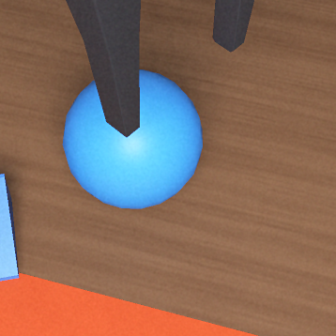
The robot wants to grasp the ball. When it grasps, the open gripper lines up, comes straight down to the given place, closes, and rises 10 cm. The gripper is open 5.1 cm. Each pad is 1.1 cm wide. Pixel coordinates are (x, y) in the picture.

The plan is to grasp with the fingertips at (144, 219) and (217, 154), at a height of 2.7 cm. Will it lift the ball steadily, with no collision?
No
